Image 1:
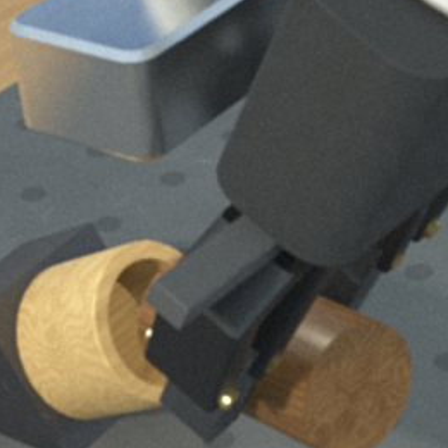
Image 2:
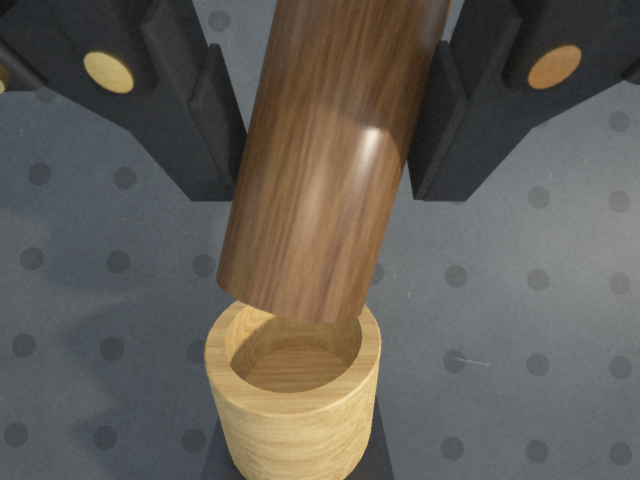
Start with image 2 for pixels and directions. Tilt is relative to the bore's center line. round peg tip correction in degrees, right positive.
18

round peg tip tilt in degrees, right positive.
-18

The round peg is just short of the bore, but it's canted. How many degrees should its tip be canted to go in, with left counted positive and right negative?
-18°

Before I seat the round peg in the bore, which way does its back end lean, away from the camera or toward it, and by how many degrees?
Away from the camera, by 18 degrees.
